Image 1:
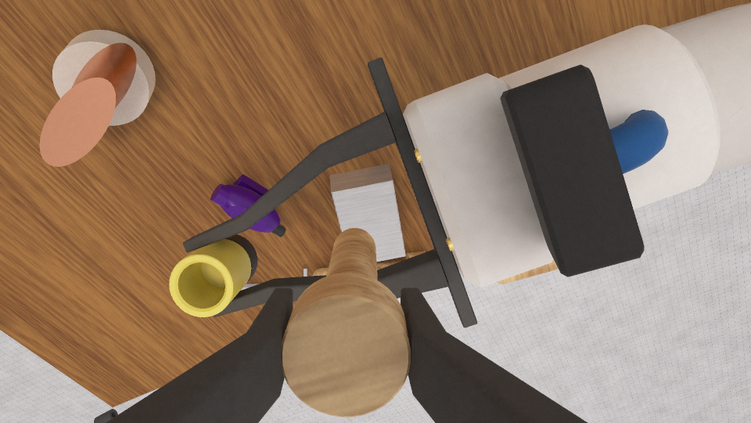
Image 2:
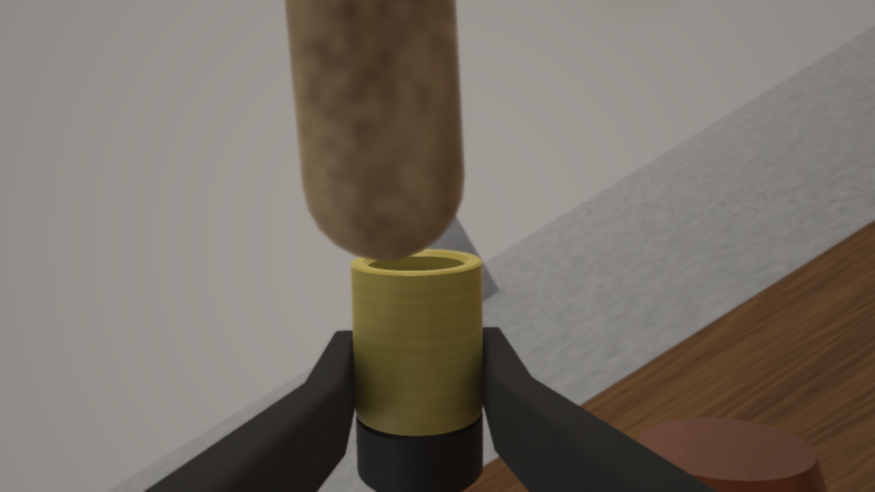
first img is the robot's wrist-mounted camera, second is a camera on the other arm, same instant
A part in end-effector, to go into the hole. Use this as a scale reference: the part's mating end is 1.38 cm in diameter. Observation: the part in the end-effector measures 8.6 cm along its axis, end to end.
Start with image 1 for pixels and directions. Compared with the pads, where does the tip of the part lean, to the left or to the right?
right
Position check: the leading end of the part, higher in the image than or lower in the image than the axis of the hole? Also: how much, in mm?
19.0 mm higher
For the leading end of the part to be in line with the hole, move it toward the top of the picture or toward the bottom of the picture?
down
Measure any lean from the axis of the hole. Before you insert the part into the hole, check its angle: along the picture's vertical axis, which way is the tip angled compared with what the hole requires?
Up
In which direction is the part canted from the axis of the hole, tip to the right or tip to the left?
left
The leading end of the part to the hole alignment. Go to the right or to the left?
left
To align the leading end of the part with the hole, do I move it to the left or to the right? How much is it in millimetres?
57.5 mm left
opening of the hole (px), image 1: (200, 286)
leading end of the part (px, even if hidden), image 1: (355, 243)
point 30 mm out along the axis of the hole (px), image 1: (169, 314)
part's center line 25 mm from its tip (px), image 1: (353, 264)
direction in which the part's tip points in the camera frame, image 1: [0.00, -0.18, 0.98]
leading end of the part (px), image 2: (389, 257)
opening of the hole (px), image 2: (416, 260)
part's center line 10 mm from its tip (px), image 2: (381, 142)
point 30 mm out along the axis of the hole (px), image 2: (413, 91)
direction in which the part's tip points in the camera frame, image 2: [0.06, 0.98, 0.18]
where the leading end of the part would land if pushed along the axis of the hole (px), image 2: (392, 384)
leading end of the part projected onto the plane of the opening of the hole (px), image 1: (356, 236)
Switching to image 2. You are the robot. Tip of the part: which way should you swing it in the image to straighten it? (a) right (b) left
b
